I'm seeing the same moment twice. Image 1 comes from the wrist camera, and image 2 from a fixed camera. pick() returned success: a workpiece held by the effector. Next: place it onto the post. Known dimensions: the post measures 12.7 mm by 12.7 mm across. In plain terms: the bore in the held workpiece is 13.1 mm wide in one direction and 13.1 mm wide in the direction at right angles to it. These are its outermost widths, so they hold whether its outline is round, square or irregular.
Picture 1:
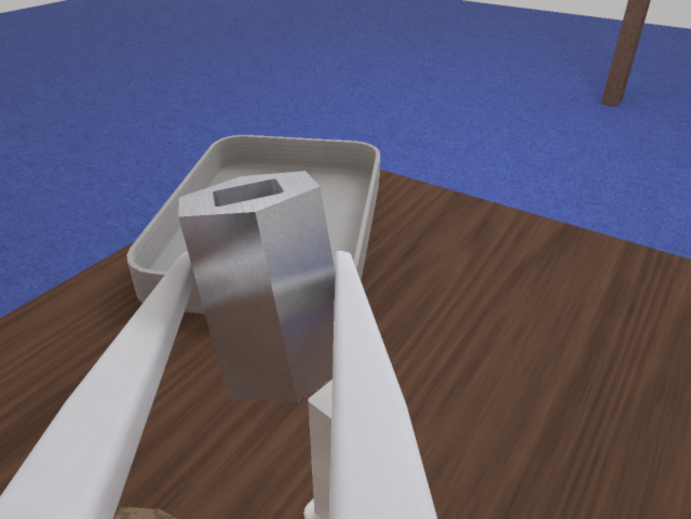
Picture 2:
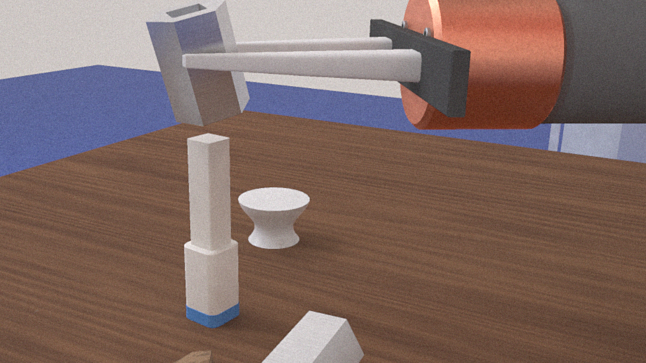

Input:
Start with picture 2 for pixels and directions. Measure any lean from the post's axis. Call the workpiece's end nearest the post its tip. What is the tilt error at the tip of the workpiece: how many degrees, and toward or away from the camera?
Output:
8° away from the camera
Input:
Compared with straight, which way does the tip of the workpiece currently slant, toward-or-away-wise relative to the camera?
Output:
Away from the camera
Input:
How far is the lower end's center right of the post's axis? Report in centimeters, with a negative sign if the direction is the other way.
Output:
0.24
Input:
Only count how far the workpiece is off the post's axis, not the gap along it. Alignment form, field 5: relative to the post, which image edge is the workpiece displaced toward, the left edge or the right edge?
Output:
Right edge
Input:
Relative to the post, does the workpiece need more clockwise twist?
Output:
No.
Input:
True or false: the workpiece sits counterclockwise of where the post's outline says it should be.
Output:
False.
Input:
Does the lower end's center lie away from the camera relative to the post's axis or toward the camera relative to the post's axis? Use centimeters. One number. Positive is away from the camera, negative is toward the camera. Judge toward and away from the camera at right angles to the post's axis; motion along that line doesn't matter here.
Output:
-1.30
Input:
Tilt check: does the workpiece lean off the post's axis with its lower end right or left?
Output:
right
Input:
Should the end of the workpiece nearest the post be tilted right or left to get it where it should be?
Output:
left
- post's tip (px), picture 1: [344, 398]
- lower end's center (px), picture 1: [285, 364]
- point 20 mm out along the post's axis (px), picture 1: [343, 336]
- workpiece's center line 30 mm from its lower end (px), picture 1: [257, 238]
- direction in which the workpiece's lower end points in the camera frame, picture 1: [0.15, 0.92, 0.37]
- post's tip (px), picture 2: [208, 138]
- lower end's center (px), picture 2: [213, 110]
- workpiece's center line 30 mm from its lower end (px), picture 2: [193, 36]
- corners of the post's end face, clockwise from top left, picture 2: [186, 138], [208, 133], [230, 138], [208, 143]
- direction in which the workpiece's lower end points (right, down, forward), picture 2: [0.18, 0.87, 0.46]
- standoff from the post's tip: 1.43 cm
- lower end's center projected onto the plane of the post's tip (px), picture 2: [214, 146]
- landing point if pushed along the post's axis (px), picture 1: [289, 408]
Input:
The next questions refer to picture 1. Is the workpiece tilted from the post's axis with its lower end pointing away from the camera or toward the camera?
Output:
toward
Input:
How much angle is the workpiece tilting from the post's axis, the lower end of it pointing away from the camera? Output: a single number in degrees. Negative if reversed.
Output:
-14
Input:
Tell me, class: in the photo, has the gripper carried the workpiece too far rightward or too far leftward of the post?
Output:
It has carried it too far leftward.
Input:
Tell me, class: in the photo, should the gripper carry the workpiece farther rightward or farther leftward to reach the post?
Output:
It should carry it farther rightward.
